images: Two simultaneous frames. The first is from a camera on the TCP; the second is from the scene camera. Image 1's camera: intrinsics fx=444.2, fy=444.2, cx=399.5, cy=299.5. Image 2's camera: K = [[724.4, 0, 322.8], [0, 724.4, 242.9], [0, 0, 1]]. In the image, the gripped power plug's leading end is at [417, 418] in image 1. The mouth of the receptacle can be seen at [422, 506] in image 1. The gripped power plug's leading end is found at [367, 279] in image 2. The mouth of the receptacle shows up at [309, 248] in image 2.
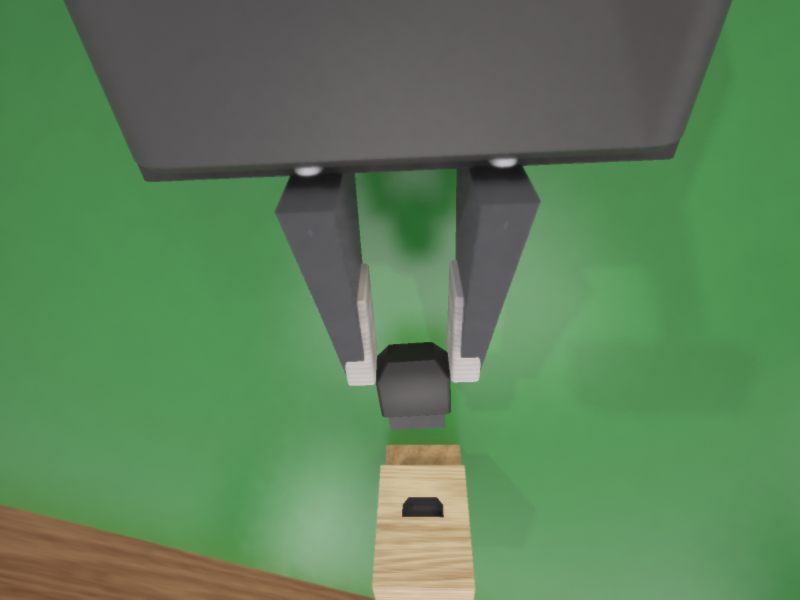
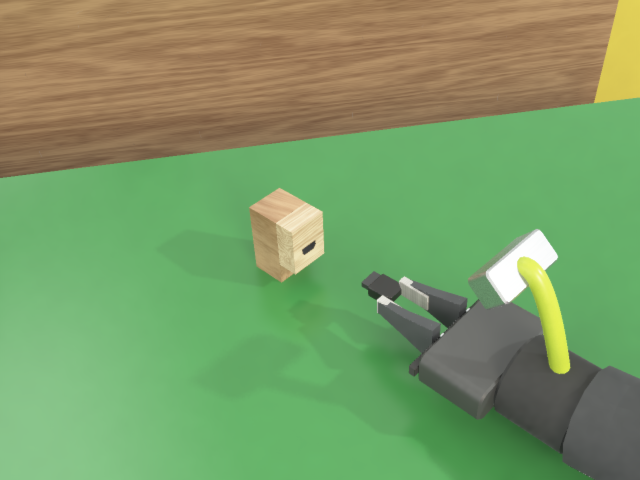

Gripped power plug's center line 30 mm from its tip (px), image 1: [411, 354]
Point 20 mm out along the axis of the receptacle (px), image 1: [421, 483]

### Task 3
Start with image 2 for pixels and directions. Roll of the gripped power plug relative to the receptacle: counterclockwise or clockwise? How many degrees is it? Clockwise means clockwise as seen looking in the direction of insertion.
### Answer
Counterclockwise, 2°
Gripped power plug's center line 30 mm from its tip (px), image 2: [395, 295]
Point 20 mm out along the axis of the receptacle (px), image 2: [325, 257]
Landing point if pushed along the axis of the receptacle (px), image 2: [308, 245]

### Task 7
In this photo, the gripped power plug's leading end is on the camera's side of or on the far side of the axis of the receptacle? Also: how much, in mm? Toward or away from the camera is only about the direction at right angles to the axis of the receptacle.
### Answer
Camera's side, 2.9 mm

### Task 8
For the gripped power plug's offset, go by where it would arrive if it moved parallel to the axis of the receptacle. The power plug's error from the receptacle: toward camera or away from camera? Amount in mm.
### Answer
Toward camera, 2.9 mm.
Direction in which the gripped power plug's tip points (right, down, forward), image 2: [-0.75, -0.41, 0.51]
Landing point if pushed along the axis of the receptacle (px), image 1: [422, 515]
